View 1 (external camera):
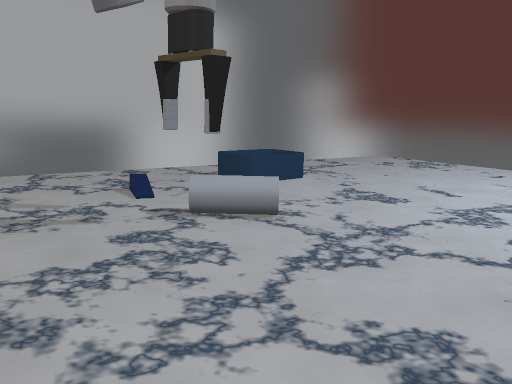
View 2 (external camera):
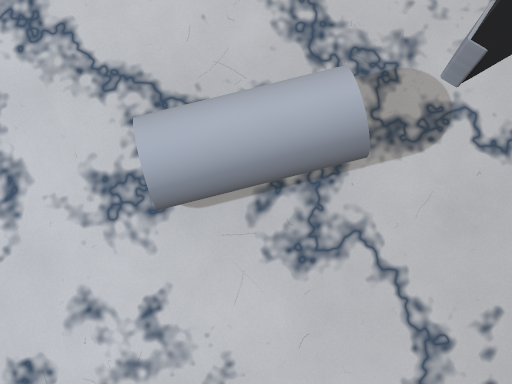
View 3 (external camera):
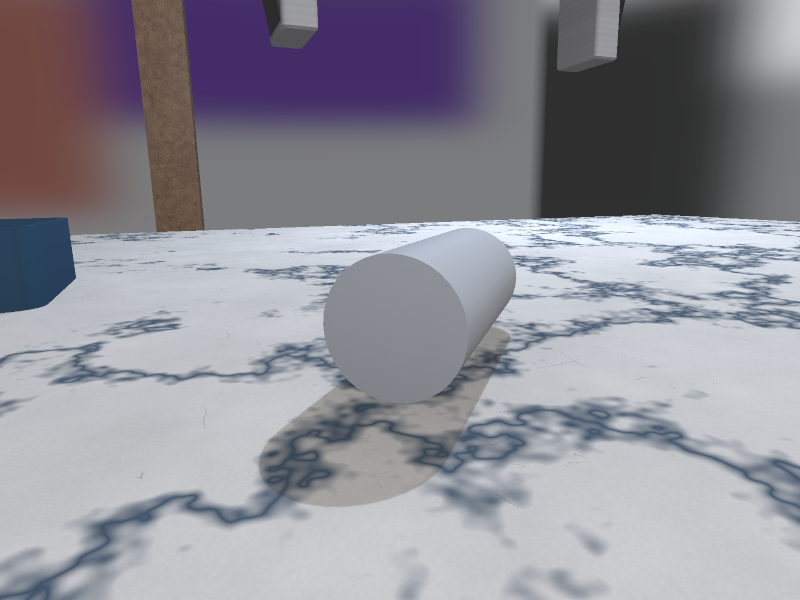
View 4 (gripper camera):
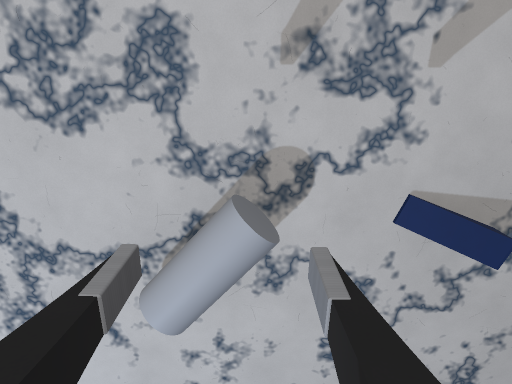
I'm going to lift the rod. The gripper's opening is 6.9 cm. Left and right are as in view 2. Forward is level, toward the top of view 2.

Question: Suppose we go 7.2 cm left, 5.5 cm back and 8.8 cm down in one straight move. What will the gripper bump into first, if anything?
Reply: The rod
